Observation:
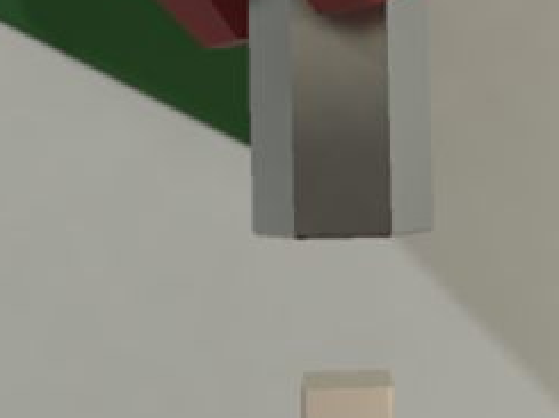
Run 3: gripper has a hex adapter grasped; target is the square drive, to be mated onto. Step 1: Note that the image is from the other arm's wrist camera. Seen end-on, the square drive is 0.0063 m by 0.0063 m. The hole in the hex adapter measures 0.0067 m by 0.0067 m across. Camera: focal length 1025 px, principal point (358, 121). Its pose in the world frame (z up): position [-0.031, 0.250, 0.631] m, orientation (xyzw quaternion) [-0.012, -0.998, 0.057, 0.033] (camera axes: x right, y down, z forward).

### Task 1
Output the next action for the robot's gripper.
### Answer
It's lined up and straight, so guide it straight on.
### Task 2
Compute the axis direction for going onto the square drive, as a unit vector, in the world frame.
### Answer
[0.00, 1.00, -0.06]
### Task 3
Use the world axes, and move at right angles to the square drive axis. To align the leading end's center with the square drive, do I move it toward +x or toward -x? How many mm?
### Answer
0 mm
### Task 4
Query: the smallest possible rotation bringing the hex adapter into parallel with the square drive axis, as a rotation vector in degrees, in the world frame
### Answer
[0, 0, 0]
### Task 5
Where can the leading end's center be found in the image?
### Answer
(343, 233)
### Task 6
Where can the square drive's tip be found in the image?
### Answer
(346, 379)
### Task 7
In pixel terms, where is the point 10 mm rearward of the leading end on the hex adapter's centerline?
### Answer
(340, 95)
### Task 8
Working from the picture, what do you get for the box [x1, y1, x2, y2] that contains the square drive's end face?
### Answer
[300, 369, 393, 389]
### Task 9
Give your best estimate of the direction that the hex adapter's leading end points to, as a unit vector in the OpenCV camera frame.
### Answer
[0.02, 1.00, -0.05]
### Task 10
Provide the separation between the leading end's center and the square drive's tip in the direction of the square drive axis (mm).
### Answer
10 mm
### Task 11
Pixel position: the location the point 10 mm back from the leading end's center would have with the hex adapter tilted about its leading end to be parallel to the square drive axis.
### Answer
(340, 95)
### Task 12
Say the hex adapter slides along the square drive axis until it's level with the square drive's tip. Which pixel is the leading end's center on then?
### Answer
(346, 379)
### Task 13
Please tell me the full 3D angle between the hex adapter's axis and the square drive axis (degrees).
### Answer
0°
